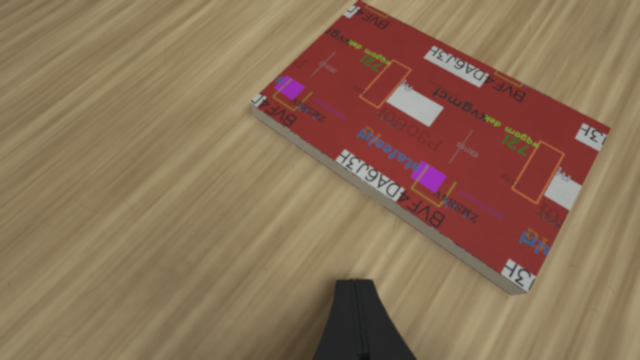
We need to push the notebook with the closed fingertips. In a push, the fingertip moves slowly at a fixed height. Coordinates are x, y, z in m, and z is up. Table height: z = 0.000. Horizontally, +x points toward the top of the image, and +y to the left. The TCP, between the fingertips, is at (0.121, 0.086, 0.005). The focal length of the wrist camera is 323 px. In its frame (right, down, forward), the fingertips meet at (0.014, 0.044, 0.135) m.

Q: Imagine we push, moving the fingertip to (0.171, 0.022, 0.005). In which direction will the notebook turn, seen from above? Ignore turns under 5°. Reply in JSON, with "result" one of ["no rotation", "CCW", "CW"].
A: {"result": "CCW"}

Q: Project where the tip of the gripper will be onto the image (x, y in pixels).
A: (482, 175)
